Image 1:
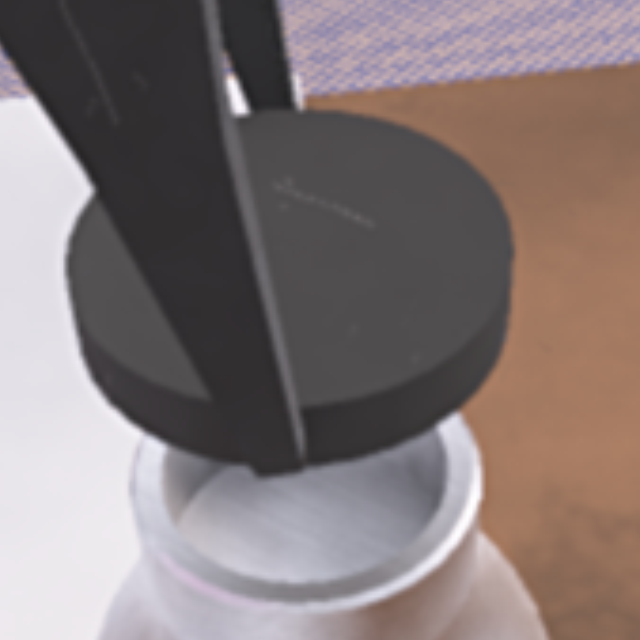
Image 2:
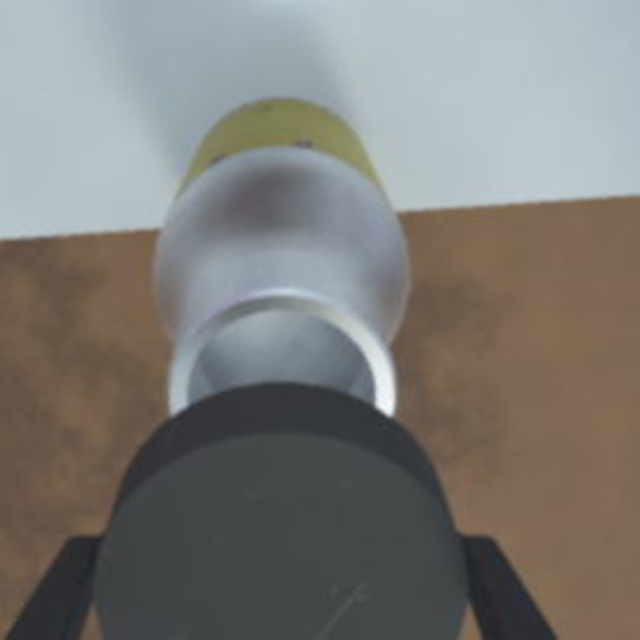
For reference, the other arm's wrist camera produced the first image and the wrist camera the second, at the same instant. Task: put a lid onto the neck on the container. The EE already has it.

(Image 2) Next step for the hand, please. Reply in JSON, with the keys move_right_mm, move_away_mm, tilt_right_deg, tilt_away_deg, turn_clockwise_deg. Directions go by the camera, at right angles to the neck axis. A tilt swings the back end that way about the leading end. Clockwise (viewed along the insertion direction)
{"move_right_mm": 0.2, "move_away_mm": -0.1, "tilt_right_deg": 0, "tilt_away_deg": 0, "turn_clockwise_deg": 0}

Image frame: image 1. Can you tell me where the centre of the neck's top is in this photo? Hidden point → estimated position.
(304, 468)

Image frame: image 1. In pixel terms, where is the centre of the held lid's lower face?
(292, 309)

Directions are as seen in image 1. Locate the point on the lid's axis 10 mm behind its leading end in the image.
(289, 254)

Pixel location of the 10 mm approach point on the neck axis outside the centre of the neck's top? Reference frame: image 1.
(300, 424)

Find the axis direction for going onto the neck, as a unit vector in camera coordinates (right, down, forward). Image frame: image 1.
[0.04, 0.64, 0.77]

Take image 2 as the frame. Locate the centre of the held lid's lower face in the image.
(280, 530)

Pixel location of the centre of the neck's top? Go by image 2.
(281, 397)

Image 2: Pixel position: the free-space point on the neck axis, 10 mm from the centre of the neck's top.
(281, 430)

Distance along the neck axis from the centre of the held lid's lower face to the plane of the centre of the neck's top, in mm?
33.6 mm

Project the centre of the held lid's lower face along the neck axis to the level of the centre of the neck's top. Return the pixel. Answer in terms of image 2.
(280, 398)

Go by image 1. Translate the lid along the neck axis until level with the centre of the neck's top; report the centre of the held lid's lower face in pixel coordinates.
(304, 469)
